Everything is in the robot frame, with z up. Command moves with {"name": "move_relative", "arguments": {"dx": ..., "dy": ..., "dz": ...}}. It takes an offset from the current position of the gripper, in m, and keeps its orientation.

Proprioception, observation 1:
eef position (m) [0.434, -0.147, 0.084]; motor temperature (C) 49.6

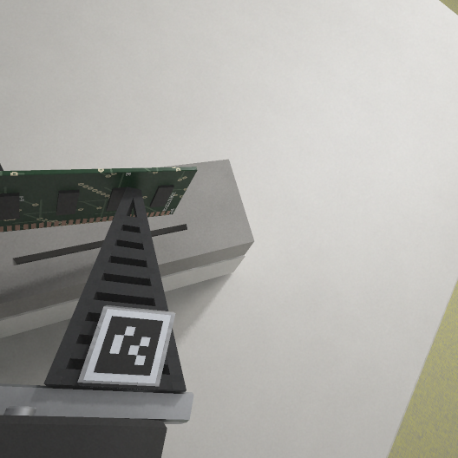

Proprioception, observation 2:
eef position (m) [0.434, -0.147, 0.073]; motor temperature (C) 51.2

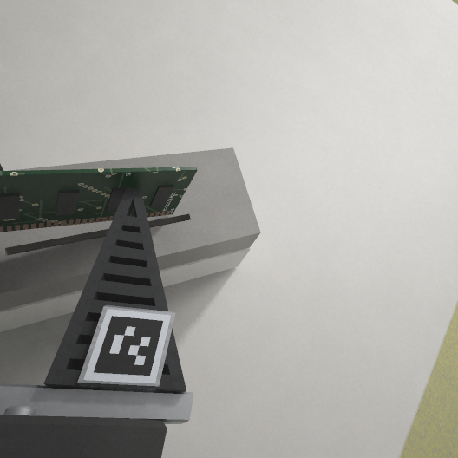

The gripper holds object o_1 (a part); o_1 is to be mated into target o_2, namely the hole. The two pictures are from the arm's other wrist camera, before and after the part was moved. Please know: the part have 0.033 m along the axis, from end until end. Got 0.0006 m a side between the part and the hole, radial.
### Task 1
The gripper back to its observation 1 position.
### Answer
{"name": "move_relative", "arguments": {"dx": 0.000, "dy": 0.000, "dz": 0.011}}
